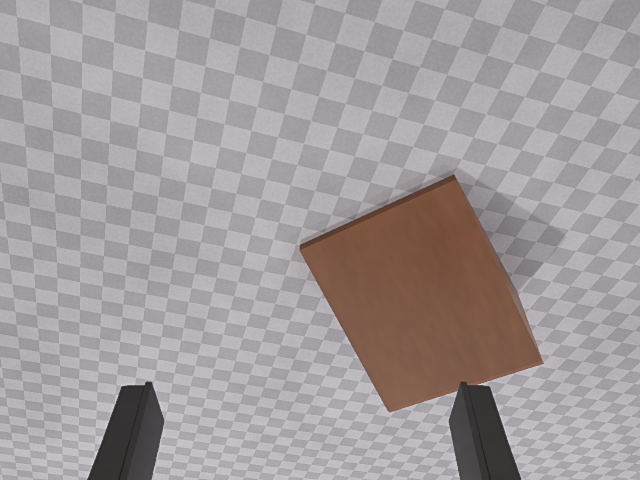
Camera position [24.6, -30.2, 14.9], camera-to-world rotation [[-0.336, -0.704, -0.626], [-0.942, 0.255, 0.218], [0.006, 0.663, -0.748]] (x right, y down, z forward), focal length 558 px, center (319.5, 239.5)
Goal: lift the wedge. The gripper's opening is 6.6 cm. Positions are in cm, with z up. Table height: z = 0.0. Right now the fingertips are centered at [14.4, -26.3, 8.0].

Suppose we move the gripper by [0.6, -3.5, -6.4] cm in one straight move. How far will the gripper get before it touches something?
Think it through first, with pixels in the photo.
Path of the gripper's tip: [306, 401] to [414, 172]
Height above the table: 8.0 cm to 1.6 cm
Nothing is in the way.
Answer: All the way
